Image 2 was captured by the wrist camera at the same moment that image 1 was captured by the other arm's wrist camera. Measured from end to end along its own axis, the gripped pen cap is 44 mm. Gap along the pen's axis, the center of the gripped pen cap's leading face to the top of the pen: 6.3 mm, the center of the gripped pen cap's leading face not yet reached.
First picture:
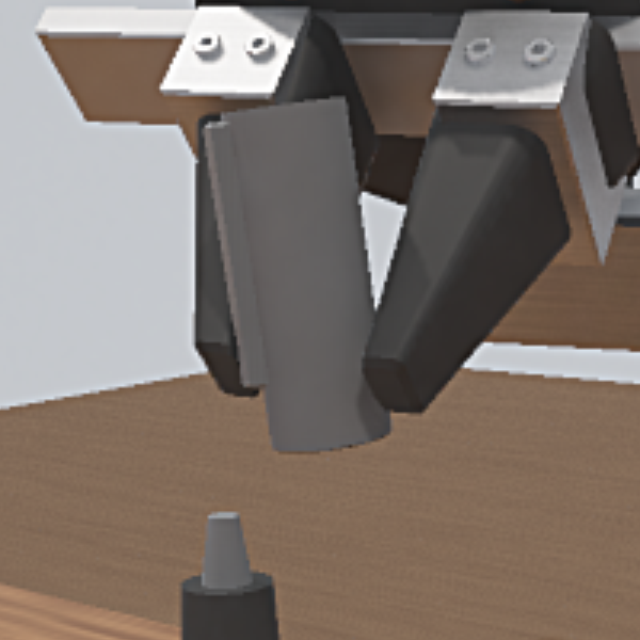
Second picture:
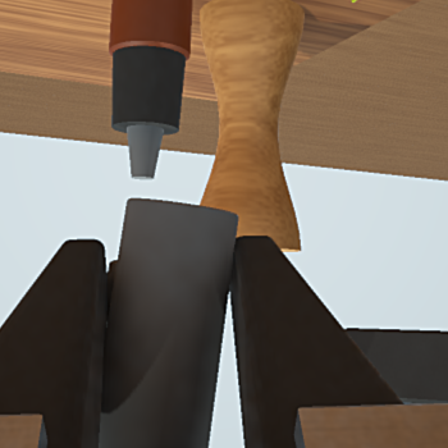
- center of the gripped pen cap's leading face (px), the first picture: [332, 440]
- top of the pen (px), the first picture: [223, 515]
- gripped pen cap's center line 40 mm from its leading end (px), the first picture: [287, 134]
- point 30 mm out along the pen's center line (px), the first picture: [210, 273]
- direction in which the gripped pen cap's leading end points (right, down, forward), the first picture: [0.14, 0.98, 0.15]
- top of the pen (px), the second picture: [142, 178]
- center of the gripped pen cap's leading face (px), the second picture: [183, 206]
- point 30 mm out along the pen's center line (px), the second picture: [132, 363]
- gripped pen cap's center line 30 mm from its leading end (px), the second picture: [151, 428]
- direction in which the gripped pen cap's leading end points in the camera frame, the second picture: [0.14, -0.98, 0.16]
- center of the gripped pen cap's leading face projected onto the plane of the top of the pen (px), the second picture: [184, 163]
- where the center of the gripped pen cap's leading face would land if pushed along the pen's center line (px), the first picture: [334, 487]

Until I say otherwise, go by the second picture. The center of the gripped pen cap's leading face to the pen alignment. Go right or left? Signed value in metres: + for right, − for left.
-0.006

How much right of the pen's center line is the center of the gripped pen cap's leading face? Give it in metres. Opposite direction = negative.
+0.006

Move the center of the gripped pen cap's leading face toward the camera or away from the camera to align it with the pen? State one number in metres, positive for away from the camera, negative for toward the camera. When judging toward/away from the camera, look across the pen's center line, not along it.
+0.019

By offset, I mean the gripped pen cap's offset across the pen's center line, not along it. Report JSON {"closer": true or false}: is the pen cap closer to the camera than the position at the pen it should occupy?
{"closer": true}

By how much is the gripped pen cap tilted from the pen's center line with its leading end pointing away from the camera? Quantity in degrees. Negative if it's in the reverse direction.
-1.5

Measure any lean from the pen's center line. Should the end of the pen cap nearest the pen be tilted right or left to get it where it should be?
left

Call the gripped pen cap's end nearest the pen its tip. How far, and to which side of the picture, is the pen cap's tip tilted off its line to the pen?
5.6° to the right
